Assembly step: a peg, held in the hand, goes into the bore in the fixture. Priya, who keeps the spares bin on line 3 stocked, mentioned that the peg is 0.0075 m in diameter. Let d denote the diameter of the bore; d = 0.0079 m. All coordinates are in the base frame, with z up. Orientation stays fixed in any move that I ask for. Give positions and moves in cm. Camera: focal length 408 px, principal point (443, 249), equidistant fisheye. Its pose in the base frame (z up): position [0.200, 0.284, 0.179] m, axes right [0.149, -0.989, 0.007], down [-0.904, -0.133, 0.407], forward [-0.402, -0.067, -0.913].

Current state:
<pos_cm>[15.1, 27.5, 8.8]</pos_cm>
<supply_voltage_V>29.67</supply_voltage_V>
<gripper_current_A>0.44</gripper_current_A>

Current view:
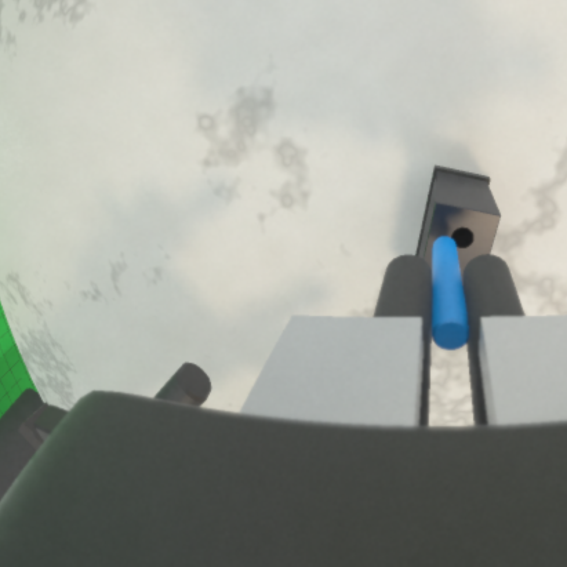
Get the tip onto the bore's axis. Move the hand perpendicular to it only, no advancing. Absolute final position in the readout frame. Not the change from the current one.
[15.2, 26.9, 8.8]
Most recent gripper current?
0.44 A
